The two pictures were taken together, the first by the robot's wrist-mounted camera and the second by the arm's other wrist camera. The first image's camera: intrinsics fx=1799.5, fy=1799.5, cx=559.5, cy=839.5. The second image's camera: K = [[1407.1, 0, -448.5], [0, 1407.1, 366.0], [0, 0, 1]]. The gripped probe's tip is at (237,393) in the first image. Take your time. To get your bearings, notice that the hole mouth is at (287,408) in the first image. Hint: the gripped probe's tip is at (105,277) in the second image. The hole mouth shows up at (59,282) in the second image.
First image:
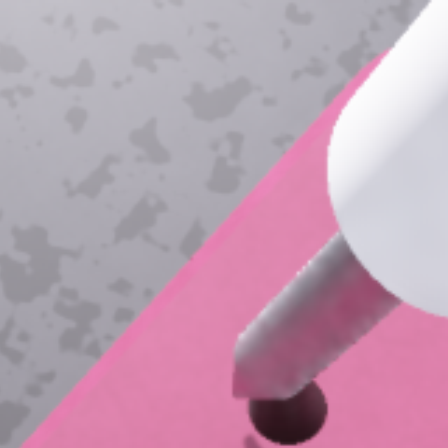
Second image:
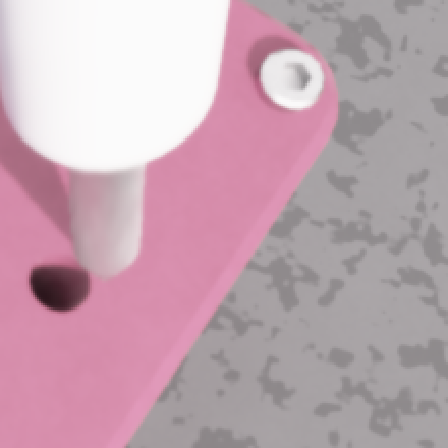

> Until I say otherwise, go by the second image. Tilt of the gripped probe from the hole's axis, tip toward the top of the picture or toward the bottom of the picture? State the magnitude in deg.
Down, 6°

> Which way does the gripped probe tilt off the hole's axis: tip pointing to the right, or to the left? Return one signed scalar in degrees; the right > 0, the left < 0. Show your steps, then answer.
Tip at (105,277)
30 mm back along its center line: (106,97)
If it were straight, that would be at (297,131)
The difference has a component of 172.6 px to the left
At about 17.31 px/mm, that's 172.6 / 17.31 = 10.0 mm
Its rear end leans asin(10.0 / 30) = 19° that way, so its tip points to the right
=> 19

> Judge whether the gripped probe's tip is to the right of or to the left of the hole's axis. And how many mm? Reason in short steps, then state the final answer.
Tip at (105,277), hole at (59,282)
Gap along the axis ≈ 1.6 mm
Pushed straight in, it lands at (98,283)
Its miss has a component of 38.2 px to the right
Scale that way ≈ 12.7 px/mm
Offset = 38.2 / 12.7 = 3.0 mm
=> Right, 3.0 mm

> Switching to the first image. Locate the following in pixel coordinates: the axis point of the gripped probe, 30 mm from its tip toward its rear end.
(426,213)

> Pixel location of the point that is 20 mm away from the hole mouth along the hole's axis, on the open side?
(281,249)

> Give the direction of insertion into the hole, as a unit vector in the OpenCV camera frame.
[-0.13, 0.17, 0.98]

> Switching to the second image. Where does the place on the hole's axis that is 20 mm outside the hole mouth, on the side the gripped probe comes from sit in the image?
(162,198)

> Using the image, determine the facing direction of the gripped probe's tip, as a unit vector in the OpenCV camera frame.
[0.35, 0.30, 0.89]

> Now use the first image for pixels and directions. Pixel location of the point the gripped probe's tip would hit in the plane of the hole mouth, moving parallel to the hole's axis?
(238,404)

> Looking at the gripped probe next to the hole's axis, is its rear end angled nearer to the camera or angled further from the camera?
Nearer
